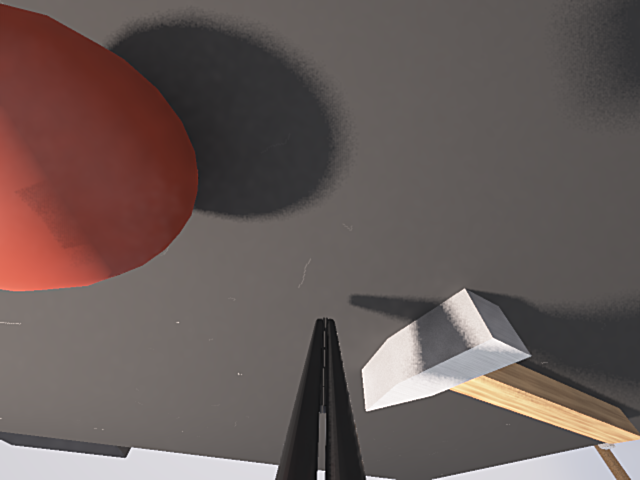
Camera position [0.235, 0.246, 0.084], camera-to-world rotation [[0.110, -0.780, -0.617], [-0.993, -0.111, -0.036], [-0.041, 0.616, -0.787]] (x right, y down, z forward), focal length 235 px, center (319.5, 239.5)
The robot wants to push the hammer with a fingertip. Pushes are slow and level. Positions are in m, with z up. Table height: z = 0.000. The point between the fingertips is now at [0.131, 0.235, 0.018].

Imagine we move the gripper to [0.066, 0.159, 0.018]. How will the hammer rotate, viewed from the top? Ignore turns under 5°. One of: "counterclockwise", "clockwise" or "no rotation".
counterclockwise

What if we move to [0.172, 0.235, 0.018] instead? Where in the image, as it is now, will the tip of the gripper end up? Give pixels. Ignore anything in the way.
[338, 263]
